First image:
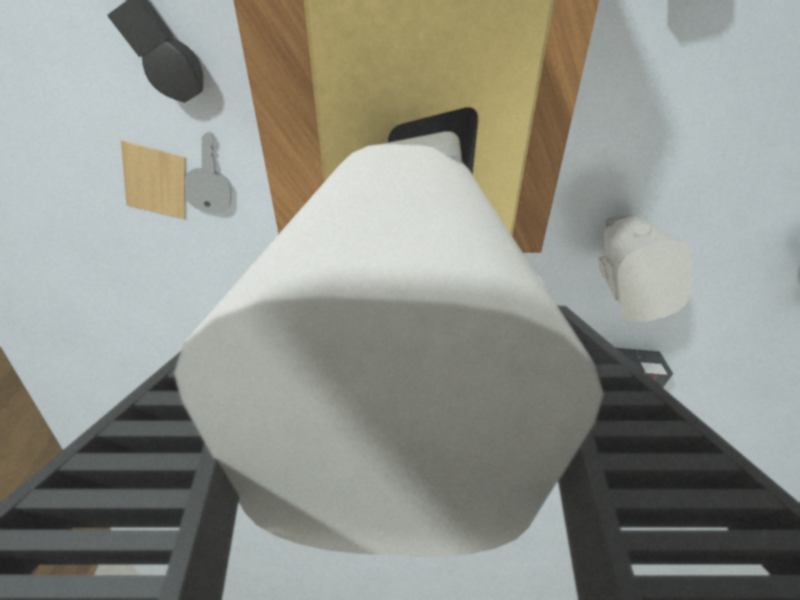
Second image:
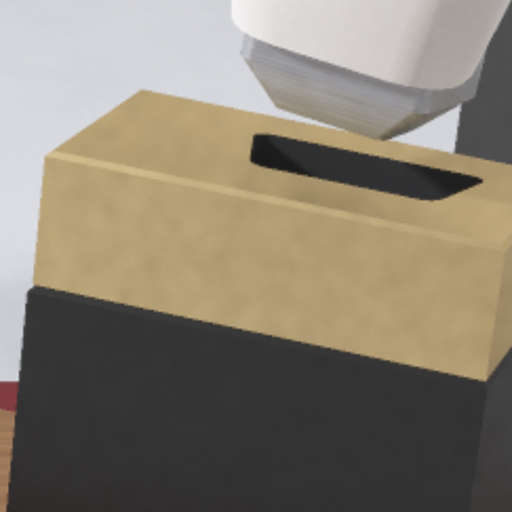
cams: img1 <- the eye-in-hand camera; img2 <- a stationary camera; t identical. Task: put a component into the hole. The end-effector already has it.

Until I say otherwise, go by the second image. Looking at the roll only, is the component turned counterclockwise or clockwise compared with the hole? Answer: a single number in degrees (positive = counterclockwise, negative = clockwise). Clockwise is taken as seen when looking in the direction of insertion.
-2
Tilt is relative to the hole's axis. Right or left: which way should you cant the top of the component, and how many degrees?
Left, 5 degrees
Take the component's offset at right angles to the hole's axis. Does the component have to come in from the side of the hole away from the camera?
No
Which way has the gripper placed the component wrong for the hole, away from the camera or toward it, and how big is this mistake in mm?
Toward the camera, 4.5 mm.
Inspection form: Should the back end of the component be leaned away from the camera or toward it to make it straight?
The back end should be leaned 4° away from the camera.
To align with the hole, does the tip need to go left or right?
right
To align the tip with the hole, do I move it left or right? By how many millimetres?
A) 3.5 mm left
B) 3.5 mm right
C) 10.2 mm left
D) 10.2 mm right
B
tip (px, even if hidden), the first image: (404, 203)
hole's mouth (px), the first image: (429, 194)
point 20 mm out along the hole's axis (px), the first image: (435, 248)
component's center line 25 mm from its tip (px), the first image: (398, 299)
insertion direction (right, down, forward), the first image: [0.00, -0.63, 0.78]
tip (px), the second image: (338, 115)
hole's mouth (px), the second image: (356, 168)
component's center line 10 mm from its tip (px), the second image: (353, 47)
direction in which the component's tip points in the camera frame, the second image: [-0.24, 0.88, 0.42]
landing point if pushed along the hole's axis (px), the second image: (330, 174)
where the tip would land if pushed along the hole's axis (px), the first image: (404, 183)
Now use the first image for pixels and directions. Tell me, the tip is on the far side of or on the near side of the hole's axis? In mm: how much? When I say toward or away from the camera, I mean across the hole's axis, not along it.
2.8 mm to the near side
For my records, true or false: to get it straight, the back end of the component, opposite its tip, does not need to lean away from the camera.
True
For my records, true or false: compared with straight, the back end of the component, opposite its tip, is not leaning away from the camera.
False
